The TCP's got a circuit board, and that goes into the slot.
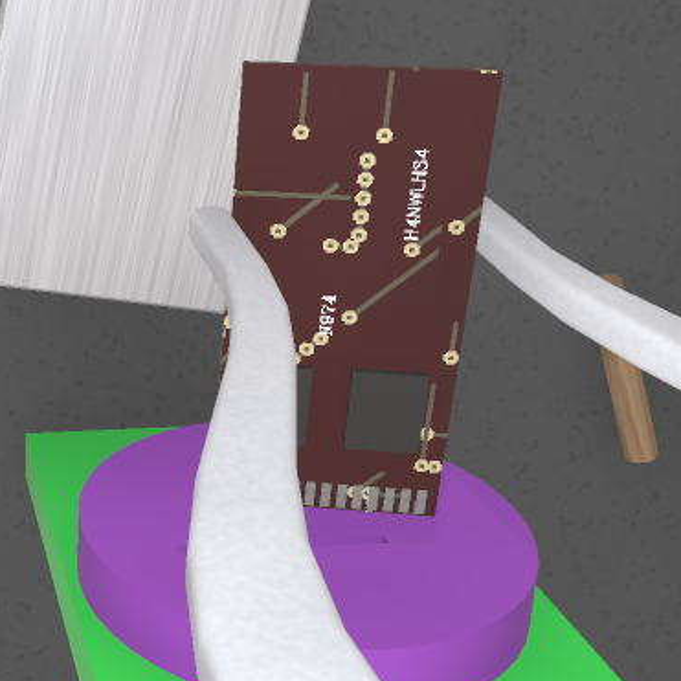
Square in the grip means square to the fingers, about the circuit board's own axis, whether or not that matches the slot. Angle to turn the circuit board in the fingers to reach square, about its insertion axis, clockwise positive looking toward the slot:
-14°
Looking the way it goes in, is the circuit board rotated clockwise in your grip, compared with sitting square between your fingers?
Yes
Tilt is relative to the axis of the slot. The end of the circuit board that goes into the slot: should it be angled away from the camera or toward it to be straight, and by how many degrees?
Toward the camera, 5°
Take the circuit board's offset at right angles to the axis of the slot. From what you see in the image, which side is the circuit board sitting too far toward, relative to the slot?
The right
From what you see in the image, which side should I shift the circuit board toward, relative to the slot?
The left
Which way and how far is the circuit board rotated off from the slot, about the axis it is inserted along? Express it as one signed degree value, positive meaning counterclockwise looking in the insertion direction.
-14°
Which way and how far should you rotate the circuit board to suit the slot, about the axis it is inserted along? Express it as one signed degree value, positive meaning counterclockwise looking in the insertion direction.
+14°
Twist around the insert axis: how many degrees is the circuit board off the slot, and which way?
14°, clockwise
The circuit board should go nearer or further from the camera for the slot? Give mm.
Further, 0.9 mm.
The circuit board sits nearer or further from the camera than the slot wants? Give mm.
Nearer, 0.9 mm.
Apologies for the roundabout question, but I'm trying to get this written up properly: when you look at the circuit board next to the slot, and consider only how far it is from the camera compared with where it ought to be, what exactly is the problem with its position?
It's too close to the camera
